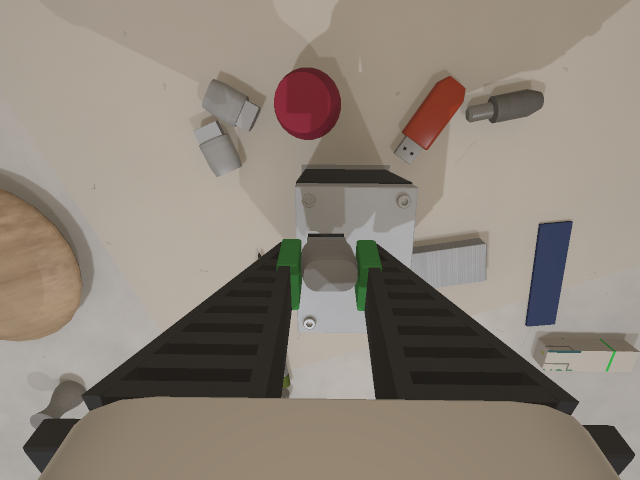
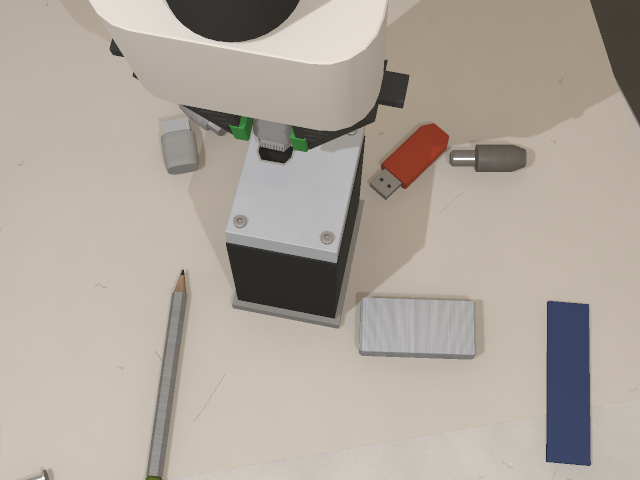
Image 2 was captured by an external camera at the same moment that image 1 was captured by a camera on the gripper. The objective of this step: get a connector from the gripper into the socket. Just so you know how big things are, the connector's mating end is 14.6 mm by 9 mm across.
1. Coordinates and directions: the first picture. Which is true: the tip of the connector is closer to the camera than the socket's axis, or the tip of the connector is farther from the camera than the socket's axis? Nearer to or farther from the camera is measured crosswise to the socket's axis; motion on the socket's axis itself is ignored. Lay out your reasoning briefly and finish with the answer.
The first picture: tip at x=325, y=248, socket at x=325, y=244
The second picture: tip at x=274, y=140, socket at x=275, y=152
Let g be the gap along the axis, d the offset away from the first picture's camera, and s the offset to the right in the first picture
s ≈ 0.0 mm
In the first picture it looks 1.5 mm out along the axis: 0.29 g + 0.96 d = 1.5
In the second picture it looks 5.2 mm out along the axis: 0.51 g - 0.83 d - 0.24 s = 5.2
Solving: g = 8.5 mm, d = -1.0 mm
Final answer: Closer

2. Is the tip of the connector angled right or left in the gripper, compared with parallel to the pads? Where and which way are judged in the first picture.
Left

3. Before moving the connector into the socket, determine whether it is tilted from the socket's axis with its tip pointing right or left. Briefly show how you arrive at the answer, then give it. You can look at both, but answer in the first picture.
Tip at x=325, y=248
20 mm back along its center line: x=329, y=266
If it were straight, that would be at x=325, y=266
The difference has a component of 3.2 px right
At about 3.0 px/mm, that's 3.2 / 3.0 = 1.1 mm
Its back end leans asin(1.1 / 20) = 3° that way, so its tip points left
Final answer: Left
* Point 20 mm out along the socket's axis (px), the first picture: x=325, y=260
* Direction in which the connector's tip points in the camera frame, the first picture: [-0.05, -0.29, 0.95]
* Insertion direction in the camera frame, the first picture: [0.00, -0.29, 0.96]
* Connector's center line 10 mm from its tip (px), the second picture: x=275, y=128
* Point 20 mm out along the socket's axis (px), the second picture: x=273, y=128
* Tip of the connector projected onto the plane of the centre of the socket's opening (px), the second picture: x=275, y=150
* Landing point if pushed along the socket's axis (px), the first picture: x=325, y=241

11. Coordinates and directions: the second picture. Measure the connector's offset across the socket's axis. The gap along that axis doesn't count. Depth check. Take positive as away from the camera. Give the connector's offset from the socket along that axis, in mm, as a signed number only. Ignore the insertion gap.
+1.0
